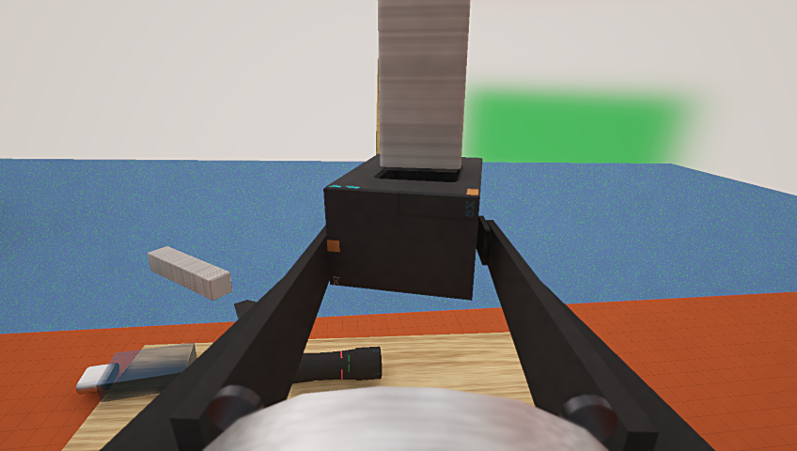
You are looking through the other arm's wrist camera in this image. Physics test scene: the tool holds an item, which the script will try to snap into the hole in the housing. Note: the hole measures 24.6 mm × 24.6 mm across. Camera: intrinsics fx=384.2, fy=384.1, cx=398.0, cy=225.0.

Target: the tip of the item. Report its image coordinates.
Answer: (423, 164)

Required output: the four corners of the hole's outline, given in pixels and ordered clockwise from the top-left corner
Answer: (375, 177), (393, 162), (461, 165), (455, 181)

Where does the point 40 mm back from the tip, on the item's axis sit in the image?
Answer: (426, 27)

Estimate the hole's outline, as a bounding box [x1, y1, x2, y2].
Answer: [375, 162, 461, 181]

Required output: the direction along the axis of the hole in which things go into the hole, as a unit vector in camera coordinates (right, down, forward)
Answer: [0.00, 0.94, 0.35]

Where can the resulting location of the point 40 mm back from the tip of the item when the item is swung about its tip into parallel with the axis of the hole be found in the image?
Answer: (426, 27)

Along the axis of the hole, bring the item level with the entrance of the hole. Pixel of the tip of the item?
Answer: (422, 171)
